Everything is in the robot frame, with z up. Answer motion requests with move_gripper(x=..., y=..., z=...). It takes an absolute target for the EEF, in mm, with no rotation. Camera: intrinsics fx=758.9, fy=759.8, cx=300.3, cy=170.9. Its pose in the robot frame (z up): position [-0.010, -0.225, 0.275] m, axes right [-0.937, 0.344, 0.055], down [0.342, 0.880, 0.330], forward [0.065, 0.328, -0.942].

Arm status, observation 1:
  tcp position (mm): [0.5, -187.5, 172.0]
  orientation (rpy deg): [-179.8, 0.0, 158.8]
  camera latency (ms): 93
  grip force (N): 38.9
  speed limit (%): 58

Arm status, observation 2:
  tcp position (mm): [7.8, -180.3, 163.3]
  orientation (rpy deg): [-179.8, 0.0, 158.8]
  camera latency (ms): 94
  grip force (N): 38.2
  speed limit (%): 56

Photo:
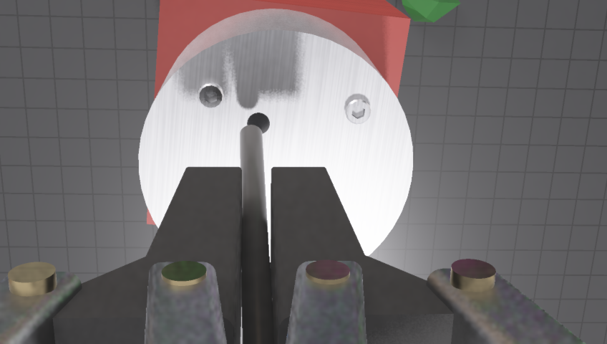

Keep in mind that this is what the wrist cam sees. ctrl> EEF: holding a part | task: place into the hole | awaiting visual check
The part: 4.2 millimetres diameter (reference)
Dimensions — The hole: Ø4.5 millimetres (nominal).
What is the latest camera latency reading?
94 ms
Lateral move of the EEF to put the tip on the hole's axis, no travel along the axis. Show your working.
Now at [7.8, -180.3, 163.3]
Move by [-1.3, 0.5, 0.0]
x: 7.8 - 1.3 = 6.5
y: -180.3 + 0.5 = -179.8
z: 163.3 + 0.0 = 163.3
Answer: move_gripper(x=6.5, y=-179.8, z=163.3)
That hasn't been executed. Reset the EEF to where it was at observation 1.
move_gripper(x=0.5, y=-187.5, z=172.0)
